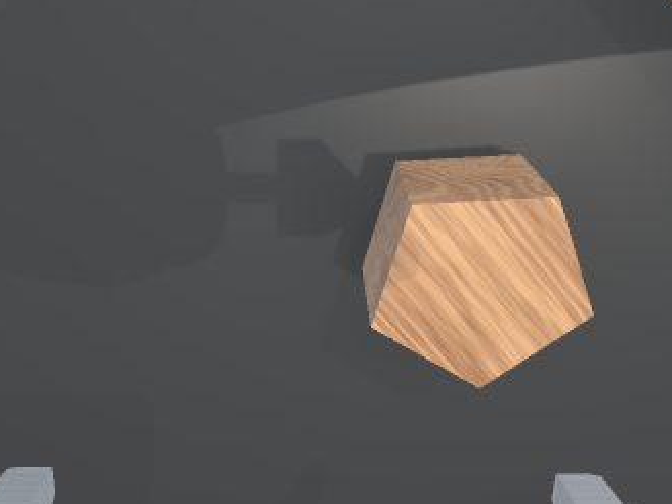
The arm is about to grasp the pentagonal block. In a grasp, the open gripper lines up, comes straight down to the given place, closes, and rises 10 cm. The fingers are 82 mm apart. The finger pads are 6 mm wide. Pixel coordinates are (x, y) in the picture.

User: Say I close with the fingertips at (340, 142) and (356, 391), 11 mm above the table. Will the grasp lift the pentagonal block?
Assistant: No.
